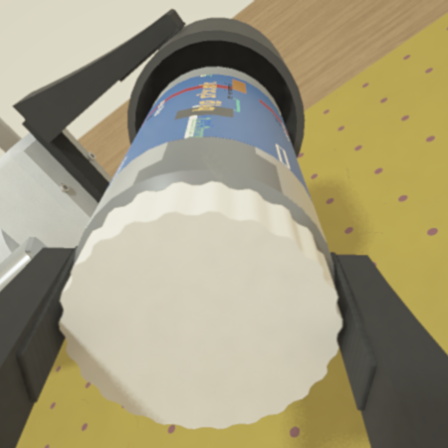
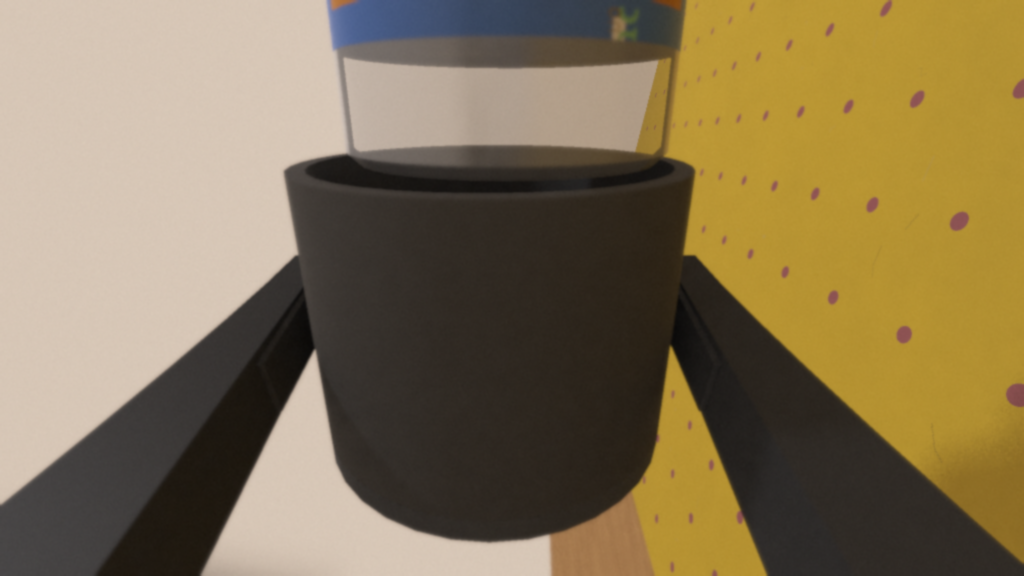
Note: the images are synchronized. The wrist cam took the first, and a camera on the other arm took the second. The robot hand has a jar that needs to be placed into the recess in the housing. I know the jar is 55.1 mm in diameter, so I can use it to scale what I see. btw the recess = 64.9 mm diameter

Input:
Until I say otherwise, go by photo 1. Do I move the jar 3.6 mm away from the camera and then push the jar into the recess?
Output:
No. That move goes the wrong way. Move the jar 3.6 mm toward the camera. Then guide it straight in.
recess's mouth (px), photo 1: [215, 130]
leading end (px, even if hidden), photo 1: [215, 140]
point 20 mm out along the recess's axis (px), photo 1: [214, 146]
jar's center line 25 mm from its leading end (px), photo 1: [214, 161]
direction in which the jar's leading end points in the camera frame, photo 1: [0.01, -0.57, 0.82]
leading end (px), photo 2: [507, 158]
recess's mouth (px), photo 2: [492, 161]
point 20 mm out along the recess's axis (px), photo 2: [490, 40]
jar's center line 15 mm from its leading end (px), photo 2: [507, 67]
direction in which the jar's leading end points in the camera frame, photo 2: [0.00, 0.93, 0.37]
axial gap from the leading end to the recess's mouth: 0.8 mm
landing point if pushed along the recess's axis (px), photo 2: [507, 162]
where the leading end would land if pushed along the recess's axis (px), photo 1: [215, 139]

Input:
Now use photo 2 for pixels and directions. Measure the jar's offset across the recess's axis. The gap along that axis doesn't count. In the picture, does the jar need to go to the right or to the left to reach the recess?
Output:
It needs to go to the left.
